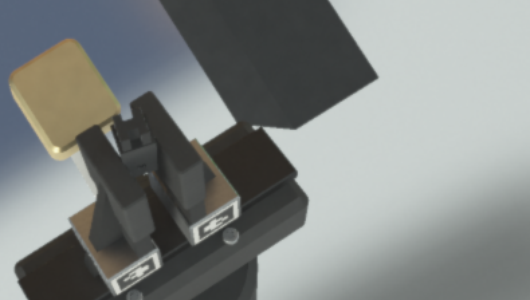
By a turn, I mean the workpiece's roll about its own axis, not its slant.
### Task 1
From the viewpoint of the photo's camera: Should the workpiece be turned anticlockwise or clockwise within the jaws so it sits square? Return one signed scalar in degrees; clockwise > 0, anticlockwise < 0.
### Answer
-14.3
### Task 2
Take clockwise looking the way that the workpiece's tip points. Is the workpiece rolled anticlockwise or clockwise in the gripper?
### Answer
Anticlockwise
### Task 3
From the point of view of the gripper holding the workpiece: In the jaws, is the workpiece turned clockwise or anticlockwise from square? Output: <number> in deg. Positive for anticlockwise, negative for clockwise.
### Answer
14.3
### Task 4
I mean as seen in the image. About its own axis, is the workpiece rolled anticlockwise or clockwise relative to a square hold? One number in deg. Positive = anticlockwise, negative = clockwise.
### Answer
-14.3
